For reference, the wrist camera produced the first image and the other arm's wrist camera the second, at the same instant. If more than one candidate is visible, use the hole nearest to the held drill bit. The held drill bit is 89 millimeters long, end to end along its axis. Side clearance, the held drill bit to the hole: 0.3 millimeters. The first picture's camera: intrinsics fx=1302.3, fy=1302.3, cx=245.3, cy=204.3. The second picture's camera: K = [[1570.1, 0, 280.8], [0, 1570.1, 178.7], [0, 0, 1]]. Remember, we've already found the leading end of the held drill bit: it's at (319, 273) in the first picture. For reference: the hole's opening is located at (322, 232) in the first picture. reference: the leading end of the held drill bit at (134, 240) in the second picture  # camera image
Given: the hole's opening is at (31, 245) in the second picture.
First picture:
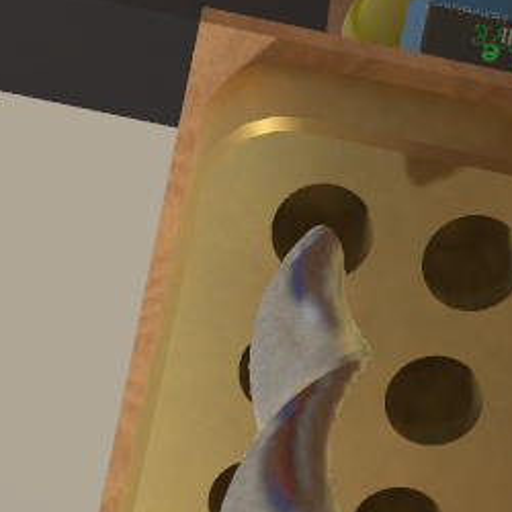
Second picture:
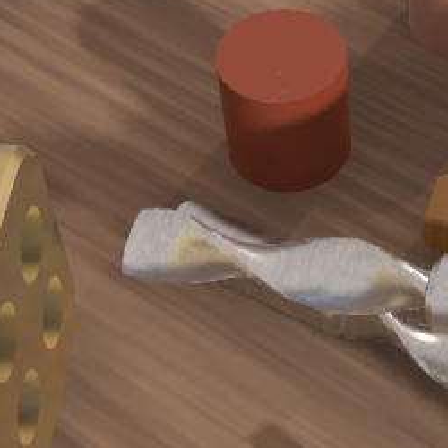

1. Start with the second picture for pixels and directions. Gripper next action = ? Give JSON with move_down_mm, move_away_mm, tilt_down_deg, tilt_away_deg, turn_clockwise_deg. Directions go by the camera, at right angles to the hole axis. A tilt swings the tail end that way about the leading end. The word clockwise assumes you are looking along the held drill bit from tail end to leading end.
{"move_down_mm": 1.5, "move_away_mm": 0.7, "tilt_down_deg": -6, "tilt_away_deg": 10, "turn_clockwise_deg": 0}
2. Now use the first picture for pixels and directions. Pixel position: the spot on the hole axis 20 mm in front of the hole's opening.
(333, 292)
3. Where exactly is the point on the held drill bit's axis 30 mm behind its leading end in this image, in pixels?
(300, 443)
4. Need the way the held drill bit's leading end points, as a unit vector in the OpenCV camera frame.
[0.11, -0.45, 0.89]
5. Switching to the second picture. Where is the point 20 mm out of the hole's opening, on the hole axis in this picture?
(153, 251)
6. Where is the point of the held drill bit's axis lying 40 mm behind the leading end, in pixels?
(375, 280)
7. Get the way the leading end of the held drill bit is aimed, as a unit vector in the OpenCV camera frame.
[-0.95, -0.14, 0.29]
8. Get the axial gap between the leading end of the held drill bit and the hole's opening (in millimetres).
17.0 mm
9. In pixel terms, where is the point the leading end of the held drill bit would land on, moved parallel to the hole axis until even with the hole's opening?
(31, 235)
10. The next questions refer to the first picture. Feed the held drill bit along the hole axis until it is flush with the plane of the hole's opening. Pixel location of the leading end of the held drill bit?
(312, 224)
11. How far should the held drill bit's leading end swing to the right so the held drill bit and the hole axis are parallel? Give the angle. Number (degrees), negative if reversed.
-8
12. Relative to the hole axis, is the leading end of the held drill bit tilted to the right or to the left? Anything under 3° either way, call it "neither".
Right
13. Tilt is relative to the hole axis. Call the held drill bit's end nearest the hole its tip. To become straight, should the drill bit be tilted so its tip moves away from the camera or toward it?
It should be tilted so its tip moves away from the camera.
